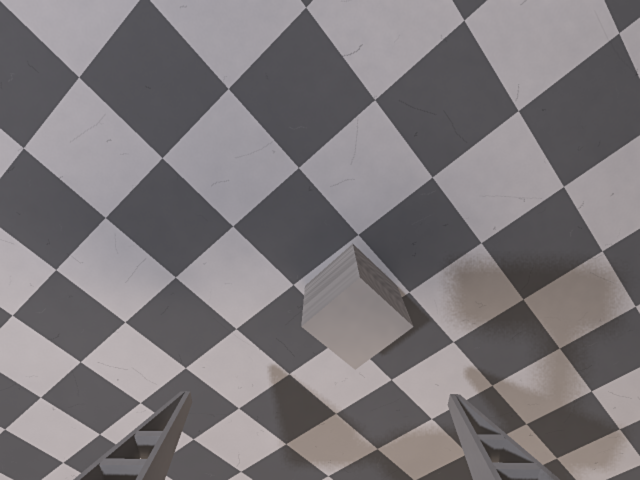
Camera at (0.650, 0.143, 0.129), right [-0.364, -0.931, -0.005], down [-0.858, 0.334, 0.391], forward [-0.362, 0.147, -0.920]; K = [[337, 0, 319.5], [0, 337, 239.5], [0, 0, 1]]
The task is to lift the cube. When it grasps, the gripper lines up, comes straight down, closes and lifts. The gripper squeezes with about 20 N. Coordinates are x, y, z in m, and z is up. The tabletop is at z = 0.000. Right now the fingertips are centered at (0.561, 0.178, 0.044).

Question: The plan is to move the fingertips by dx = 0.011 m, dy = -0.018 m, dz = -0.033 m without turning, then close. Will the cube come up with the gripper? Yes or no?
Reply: Yes

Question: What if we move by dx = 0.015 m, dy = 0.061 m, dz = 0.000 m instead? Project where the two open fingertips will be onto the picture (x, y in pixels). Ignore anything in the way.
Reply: (21, 413) and (270, 416)

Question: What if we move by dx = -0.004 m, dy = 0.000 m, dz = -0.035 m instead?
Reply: (224, 339) and (423, 341)
